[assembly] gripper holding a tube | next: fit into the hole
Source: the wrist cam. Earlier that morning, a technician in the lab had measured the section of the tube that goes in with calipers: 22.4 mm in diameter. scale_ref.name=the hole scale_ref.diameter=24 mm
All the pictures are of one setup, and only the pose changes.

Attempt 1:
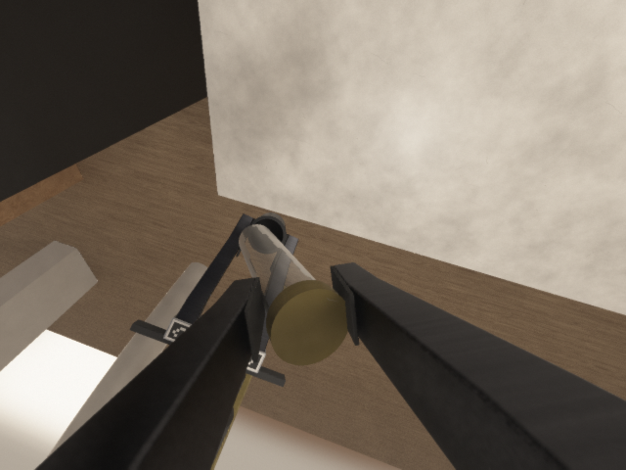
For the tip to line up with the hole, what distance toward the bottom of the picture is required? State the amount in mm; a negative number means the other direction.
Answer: -0.9
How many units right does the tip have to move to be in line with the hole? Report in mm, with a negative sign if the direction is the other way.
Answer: 6.0
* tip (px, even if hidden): (256, 240)
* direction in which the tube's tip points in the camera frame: [-0.33, -0.24, 0.91]
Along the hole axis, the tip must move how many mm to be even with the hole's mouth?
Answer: Can't tell exactly when looking along the axis: probably 8 to 29 mm. A look from the side would settle it.

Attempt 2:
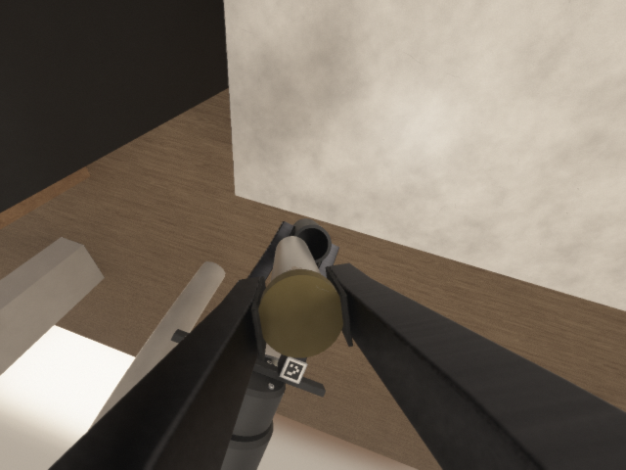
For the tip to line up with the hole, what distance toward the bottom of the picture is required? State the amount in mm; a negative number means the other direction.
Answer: -3.2
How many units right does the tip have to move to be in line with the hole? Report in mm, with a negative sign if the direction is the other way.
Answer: 14.6
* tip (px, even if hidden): (292, 252)
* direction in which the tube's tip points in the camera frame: [-0.07, -0.12, 0.99]
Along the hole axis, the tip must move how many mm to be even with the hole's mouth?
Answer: Can't tell exactly when looking along the axis: probably 0 to 17 mm. A look from the side would settle it.

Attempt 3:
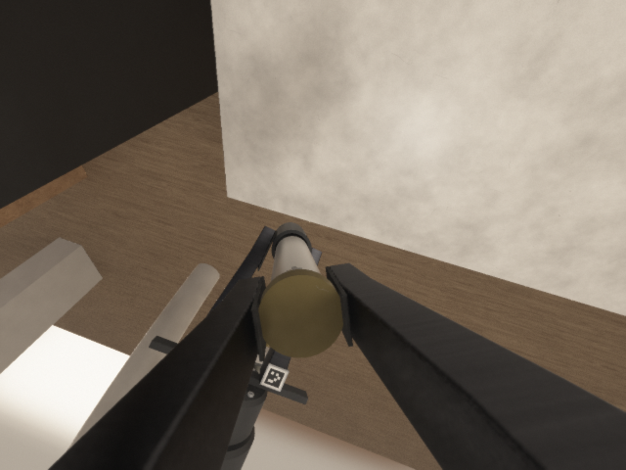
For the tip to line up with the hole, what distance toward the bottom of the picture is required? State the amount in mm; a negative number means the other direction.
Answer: 0.0
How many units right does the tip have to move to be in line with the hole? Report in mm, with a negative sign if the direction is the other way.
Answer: 0.0
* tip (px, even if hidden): (292, 252)
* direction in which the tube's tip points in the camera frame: [-0.07, -0.12, 0.99]
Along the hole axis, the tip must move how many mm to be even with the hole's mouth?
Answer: Can't tell exactly when looking along the axis: probably 0 to 14 mm. A look from the side would settle it.

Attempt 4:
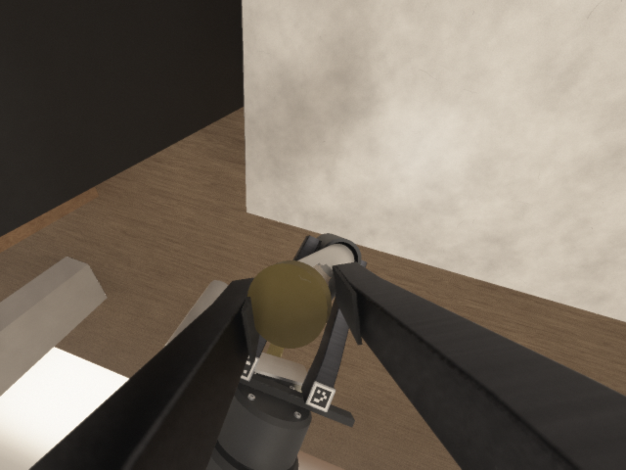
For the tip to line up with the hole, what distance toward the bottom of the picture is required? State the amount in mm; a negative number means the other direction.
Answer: -0.1
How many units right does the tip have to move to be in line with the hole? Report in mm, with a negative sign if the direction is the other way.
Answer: 2.9
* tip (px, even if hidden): (337, 260)
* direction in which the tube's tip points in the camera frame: [0.28, -0.04, 0.96]
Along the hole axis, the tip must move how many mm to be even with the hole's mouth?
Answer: Can't tell exactly when looking along the axis: probably 0 to 9 mm. A look from the side would settle it.

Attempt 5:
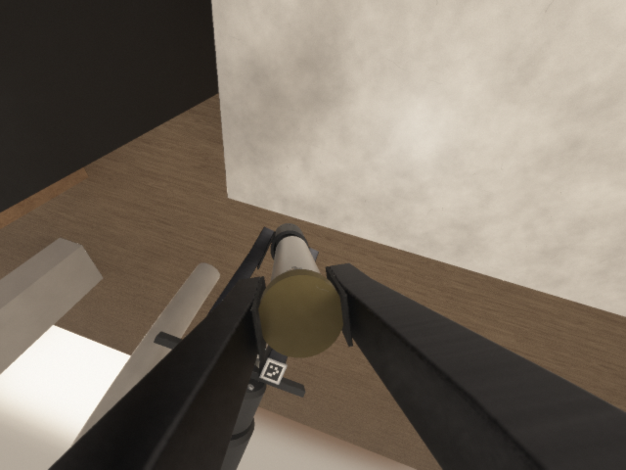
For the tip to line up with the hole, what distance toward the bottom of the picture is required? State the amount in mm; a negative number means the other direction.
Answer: 1.6
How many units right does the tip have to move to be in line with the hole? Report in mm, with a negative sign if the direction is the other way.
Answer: -1.3
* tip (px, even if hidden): (292, 252)
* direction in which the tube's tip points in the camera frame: [-0.07, -0.12, 0.99]
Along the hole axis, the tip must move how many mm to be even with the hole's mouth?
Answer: Can't tell exactly when looking along the axis: probably 3 to 24 mm. A look from the side would settle it.

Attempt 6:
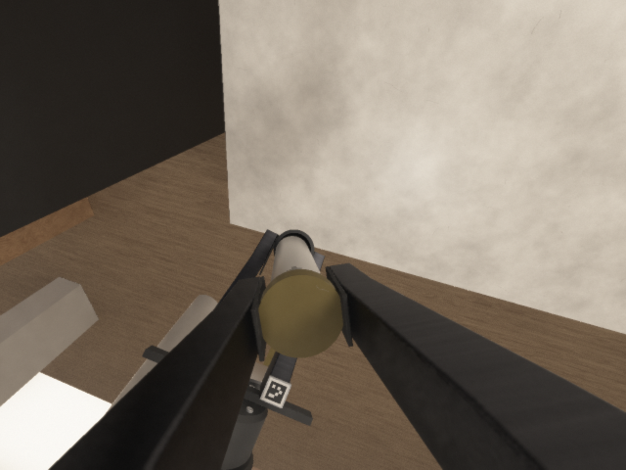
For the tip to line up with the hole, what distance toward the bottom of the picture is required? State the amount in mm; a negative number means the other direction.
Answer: -1.4
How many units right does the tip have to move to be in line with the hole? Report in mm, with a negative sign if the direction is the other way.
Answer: 1.5
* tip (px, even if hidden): (292, 252)
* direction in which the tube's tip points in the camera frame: [-0.07, -0.12, 0.99]
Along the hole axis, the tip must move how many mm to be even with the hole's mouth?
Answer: Can't tell exactly when looking along the axis: probably 0 to 11 mm. A look from the side would settle it.

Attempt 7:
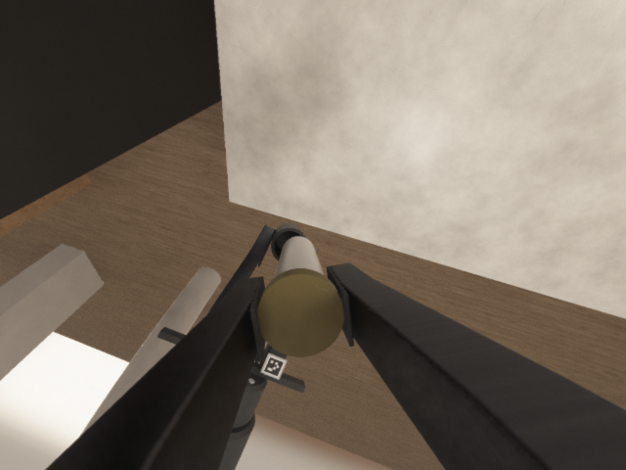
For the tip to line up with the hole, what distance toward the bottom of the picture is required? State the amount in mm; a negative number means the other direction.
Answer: -0.2
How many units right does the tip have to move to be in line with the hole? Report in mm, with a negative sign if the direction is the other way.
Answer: -5.5
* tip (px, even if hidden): (298, 252)
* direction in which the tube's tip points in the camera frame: [-0.03, -0.12, 0.99]
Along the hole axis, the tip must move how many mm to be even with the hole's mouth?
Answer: Can't tell exactly when looking along the axis: probably 10 to 32 mm. A look from the side would settle it.

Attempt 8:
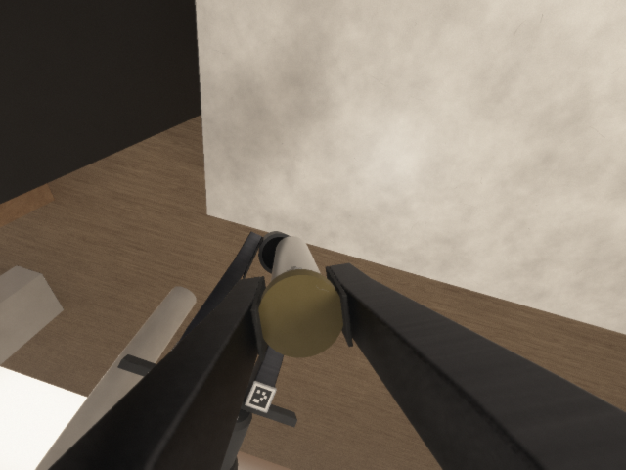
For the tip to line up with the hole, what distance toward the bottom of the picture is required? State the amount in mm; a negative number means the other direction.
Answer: 1.5
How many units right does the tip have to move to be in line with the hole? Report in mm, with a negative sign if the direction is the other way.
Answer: -8.2
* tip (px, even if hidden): (292, 252)
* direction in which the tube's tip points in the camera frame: [-0.07, -0.12, 0.99]
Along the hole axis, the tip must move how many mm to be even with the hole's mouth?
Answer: Can't tell exactly when looking along the axis: probably 0 to 7 mm. A look from the side would settle it.
